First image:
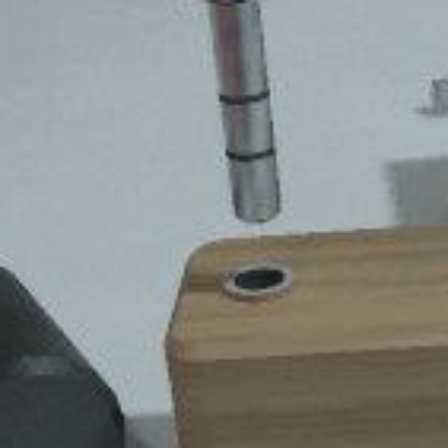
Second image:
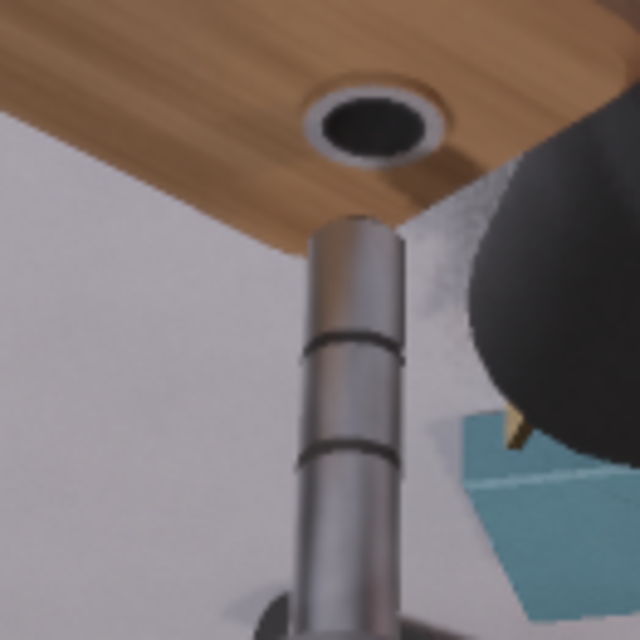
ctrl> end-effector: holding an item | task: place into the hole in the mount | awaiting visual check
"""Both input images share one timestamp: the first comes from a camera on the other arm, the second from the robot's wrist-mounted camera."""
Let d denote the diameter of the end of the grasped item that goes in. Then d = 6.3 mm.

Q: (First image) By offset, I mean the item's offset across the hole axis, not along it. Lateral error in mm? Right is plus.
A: 0.8 mm
